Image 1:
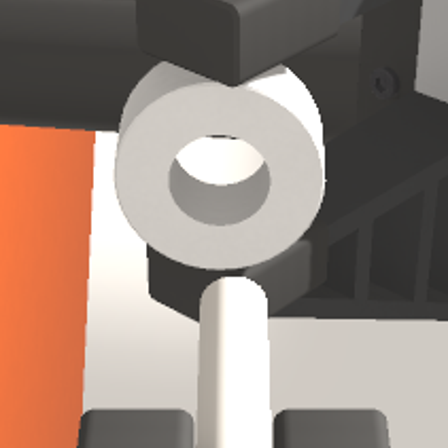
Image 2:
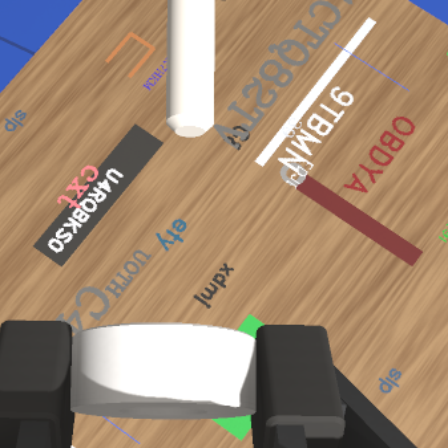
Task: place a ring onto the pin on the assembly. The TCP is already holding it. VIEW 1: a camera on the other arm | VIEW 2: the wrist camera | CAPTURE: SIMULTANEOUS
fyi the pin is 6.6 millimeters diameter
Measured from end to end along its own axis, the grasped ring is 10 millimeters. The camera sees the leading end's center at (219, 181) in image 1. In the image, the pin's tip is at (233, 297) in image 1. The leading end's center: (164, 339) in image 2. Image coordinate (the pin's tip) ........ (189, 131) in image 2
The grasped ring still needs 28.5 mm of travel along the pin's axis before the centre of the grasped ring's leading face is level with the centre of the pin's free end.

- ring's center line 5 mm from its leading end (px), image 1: (220, 160)
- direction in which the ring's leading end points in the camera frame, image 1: [-0.01, 0.65, -0.76]
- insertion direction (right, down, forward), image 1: [0.00, 0.66, -0.75]
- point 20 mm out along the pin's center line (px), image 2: (188, 274)
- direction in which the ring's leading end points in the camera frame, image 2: [0.01, -0.99, 0.15]
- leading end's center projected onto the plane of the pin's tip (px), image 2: (166, 135)
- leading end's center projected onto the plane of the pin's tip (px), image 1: (217, 323)

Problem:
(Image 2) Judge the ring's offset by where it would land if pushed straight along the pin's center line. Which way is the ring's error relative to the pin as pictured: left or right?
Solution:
Left

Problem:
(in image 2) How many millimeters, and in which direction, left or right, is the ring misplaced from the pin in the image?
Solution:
3.2 mm, left

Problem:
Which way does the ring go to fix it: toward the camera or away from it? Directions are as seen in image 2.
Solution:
Toward the camera, 1.6 mm.
